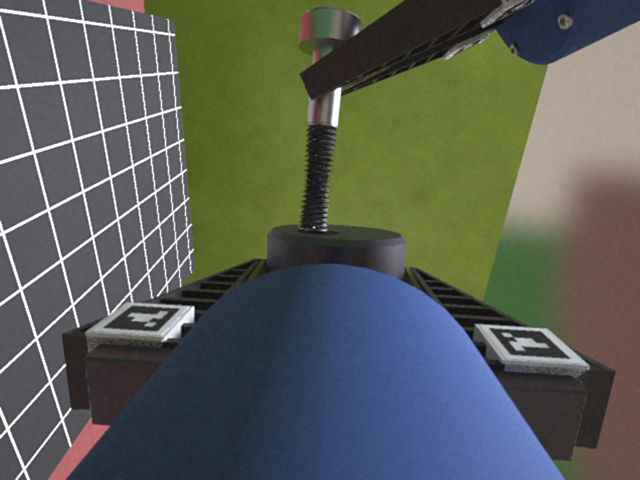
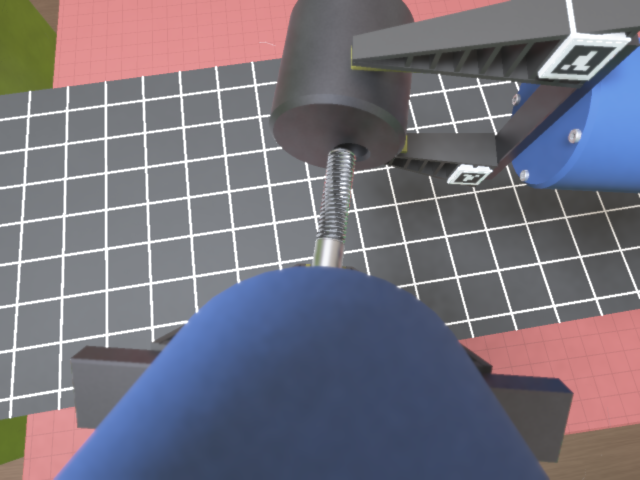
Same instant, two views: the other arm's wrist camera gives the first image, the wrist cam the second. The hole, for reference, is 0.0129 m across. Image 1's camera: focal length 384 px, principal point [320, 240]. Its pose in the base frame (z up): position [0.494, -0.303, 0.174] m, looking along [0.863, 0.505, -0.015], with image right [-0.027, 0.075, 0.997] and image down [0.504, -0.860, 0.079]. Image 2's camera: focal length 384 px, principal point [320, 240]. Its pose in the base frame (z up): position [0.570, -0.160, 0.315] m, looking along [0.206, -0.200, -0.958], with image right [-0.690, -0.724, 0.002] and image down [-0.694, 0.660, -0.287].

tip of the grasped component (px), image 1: [312, 229]
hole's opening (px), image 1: [318, 232]
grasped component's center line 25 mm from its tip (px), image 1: [318, 165]
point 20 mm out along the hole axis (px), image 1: [321, 179]
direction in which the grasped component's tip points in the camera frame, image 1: [-0.09, 0.99, 0.14]
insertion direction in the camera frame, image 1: [-0.05, 0.99, 0.14]
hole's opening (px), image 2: [351, 152]
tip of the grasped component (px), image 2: [342, 155]
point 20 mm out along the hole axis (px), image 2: [345, 197]
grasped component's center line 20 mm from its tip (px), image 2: [336, 198]
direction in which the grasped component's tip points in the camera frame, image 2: [0.14, -0.94, 0.30]
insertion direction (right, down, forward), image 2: [0.14, -0.96, 0.26]
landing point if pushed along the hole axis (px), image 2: [342, 154]
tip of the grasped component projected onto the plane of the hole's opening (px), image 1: [312, 230]

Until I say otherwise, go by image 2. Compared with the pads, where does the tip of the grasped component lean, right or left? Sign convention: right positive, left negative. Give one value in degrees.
4

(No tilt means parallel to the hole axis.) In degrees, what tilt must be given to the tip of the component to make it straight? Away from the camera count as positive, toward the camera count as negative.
-3°

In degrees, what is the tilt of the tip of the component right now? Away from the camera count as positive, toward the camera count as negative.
+3°

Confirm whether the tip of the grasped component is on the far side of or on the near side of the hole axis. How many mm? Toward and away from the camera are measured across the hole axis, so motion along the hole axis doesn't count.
3 mm to the far side

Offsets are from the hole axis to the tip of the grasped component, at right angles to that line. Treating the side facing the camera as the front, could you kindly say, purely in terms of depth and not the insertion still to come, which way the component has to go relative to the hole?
Toward the front

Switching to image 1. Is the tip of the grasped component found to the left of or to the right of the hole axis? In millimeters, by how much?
2 mm left

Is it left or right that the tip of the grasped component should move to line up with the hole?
right

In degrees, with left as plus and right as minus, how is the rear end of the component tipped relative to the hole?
-3°

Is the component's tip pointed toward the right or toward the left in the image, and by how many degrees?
Toward the left, 3°
